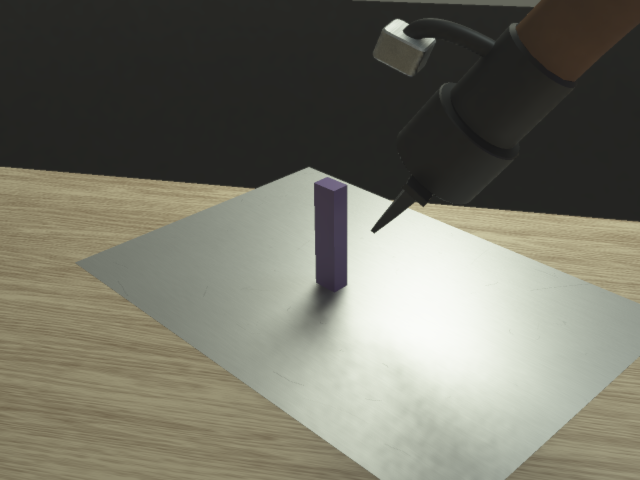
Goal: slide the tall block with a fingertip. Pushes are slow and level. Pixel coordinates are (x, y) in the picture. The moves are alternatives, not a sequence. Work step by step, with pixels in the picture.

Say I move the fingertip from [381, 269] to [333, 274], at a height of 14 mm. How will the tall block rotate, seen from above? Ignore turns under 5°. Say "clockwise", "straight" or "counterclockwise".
Center of mass: [331, 235]
Looking along the push, its line passes 6 mm left of the center of mass.
Pushing on the left turns it clockwise.
Answer: clockwise

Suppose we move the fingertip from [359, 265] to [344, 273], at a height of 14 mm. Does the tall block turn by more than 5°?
Center of mass: [331, 235]
Looking along the push, its line passes 11 mm left of the center of mass.
Pushing on the left turns it clockwise.
Answer: Yes
